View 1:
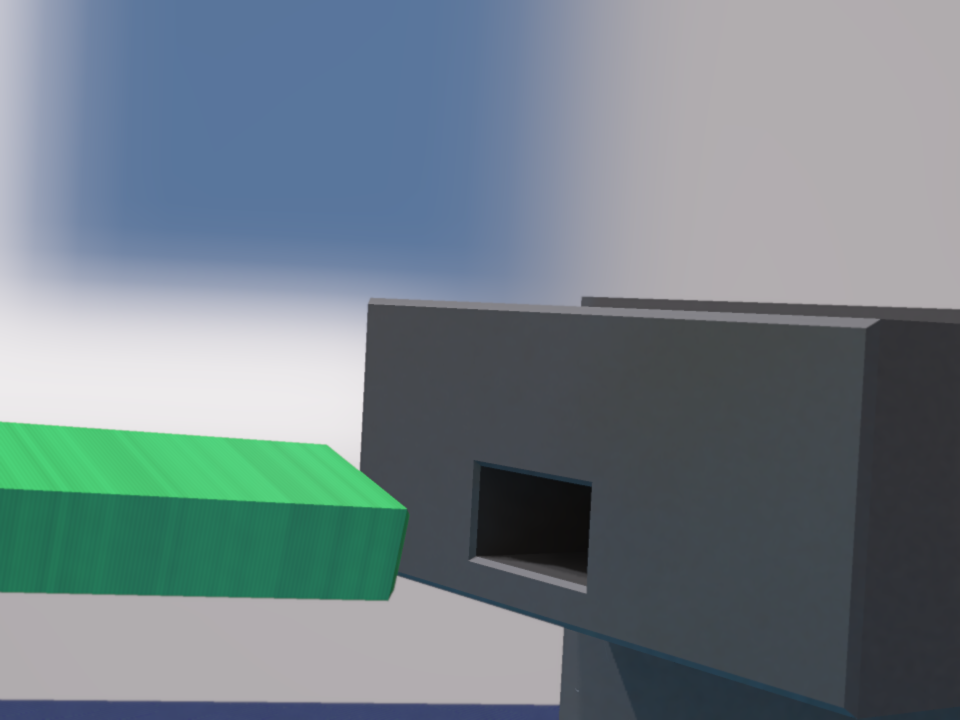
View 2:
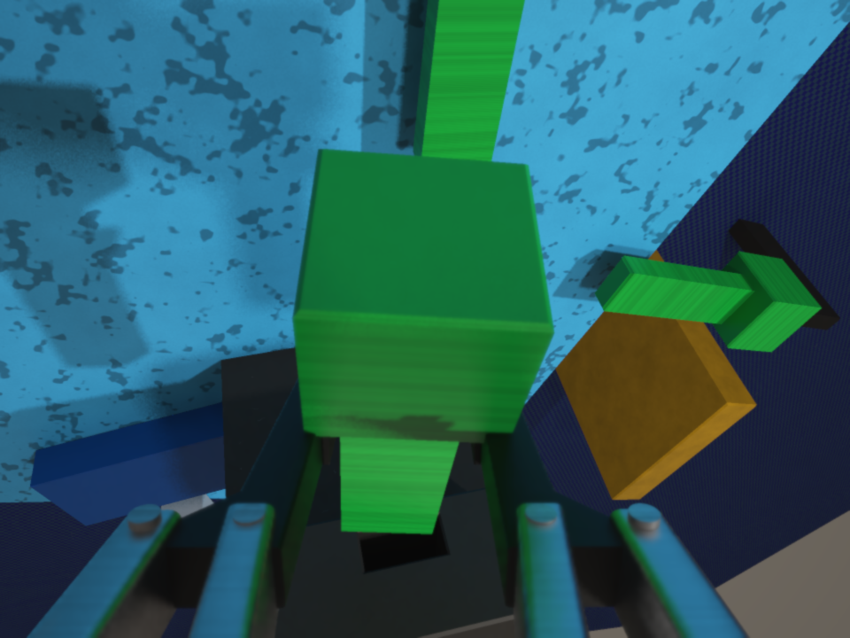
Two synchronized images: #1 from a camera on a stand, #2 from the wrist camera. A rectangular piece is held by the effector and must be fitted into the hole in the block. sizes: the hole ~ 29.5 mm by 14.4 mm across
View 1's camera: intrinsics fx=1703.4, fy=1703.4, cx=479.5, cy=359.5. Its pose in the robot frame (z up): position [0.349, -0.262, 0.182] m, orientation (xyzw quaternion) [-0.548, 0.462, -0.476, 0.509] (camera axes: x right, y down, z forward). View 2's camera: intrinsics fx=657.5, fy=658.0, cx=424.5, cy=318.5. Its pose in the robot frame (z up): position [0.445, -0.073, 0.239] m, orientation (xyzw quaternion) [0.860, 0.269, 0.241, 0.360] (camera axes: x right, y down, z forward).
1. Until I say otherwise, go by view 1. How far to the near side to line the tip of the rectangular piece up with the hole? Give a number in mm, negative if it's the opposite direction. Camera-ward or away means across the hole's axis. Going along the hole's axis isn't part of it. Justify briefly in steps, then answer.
View 1: leading end at (364, 519), hole at (527, 523)
View 2: leading end at (387, 513), hole at (402, 542)
Let g be the gap along the axis, d the offset away from view 1's camera, and s the offset downward in view 1
s ≈ -1.2 mm
In view 1 it looks 22.5 mm out along the axis: 0.82 g + 0.57 d = 22.5
In view 2 it looks -4.4 mm across the axis (right is positive): 0.95 d - 0.3 s = -4.4
Solving: g = 30.9 mm, d = -5.0 mm
=> -5.0
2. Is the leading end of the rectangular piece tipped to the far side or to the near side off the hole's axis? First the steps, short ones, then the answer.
Leading end at (364, 519)
30 mm back along its center line: (155, 509)
If it were straight, that would be at (160, 524)
The difference has a component of 5.9 px to the far side
At about 3.03 px/mm, that's 5.9 / 3.03 = 1.9 mm
Its tail end leans asin(1.9 / 30) = 4° that way, so its leading end points to the near side
=> near side
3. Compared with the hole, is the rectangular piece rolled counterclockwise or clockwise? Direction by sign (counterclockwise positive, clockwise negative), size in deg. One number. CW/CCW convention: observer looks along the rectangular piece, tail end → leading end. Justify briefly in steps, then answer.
Across its leading end, its midline runs from (356, 554) to (371, 483)
Matched to the hole, that would run from (360, 557) to (367, 481)
So it's rolled about 12° clockwise
=> -12
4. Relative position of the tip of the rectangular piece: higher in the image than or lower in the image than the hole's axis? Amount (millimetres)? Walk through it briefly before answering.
Leading end at (364, 519), hole at (527, 523)
Gap along the axis ≈ 30.9 mm
Pushed straight in, it lands at (546, 514)
Its miss has a component of 8.1 px toward the top of the picture
Scale that way ≈ 6.73 px/mm
Offset = 8.1 / 6.73 = 1.2 mm
=> higher, 1.2 mm
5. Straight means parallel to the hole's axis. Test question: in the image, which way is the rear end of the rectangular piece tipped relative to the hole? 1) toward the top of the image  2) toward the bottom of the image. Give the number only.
1
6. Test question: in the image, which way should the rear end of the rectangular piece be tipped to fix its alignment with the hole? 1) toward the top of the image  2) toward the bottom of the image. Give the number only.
2
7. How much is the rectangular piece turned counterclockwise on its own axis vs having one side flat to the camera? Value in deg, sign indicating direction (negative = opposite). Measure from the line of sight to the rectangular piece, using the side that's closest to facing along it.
-19
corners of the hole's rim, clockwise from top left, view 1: (476, 465), (588, 486), (583, 586), (471, 556)
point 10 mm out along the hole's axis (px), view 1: (471, 525)
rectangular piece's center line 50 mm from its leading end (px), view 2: (397, 440)
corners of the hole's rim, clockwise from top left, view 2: (358, 531), (438, 514), (447, 553), (364, 571)
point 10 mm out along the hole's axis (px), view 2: (402, 531)
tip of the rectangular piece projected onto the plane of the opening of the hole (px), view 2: (390, 550)
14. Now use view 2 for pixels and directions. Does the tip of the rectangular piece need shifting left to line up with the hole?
no
